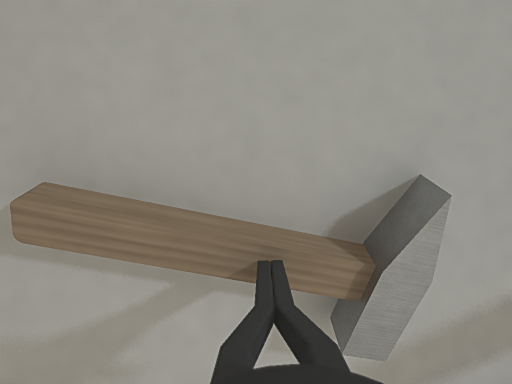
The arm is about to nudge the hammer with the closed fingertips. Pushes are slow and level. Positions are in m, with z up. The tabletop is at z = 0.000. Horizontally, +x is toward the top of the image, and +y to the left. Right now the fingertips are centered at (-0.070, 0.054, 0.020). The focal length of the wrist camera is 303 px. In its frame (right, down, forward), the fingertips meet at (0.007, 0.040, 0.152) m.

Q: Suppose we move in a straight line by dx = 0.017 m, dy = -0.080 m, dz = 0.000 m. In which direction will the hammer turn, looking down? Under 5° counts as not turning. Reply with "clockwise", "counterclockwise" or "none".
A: clockwise

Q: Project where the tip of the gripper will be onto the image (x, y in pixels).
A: (436, 240)

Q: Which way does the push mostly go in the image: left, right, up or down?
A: right
